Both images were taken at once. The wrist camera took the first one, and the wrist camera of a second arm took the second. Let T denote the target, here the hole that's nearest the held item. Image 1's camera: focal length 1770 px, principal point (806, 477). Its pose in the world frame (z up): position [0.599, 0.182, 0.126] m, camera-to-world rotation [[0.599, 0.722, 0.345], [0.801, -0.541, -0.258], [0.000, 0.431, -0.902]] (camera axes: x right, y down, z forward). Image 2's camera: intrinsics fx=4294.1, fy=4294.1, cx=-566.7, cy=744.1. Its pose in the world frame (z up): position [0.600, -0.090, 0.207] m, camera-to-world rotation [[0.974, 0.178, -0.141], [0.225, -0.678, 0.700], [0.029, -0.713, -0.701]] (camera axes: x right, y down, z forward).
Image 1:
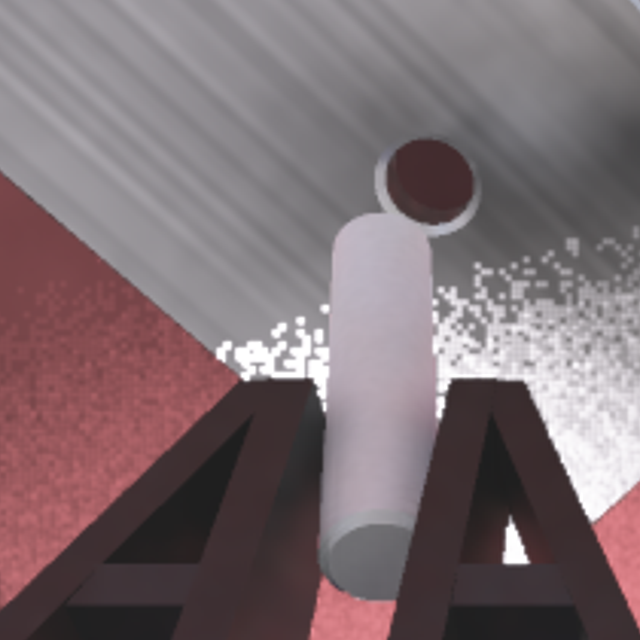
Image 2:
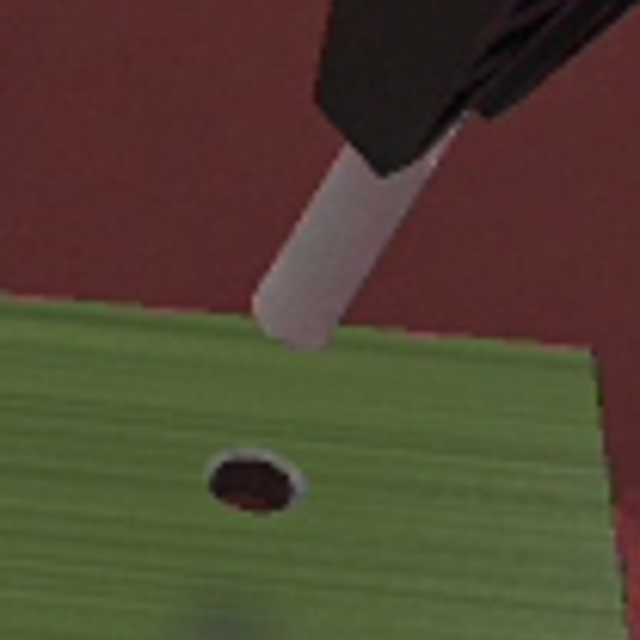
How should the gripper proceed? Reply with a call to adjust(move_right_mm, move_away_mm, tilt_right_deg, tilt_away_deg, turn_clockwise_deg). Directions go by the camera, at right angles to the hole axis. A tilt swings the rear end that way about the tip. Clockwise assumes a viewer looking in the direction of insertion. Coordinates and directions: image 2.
adjust(0.0, 0.0, -16, -2, 0)
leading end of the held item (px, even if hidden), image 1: (382, 250)
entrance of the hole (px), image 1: (428, 184)
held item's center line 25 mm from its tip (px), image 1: (380, 517)
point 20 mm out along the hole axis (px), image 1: (358, 286)
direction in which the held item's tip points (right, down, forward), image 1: [-0.18, -0.60, 0.78]
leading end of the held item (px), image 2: (286, 323)
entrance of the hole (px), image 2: (253, 479)
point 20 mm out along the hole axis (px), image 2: (303, 249)
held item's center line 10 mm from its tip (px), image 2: (354, 213)
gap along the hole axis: 14 mm
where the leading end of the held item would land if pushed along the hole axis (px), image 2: (253, 479)
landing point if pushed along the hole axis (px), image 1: (427, 184)
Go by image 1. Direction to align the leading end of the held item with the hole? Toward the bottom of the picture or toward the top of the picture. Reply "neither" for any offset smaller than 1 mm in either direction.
neither
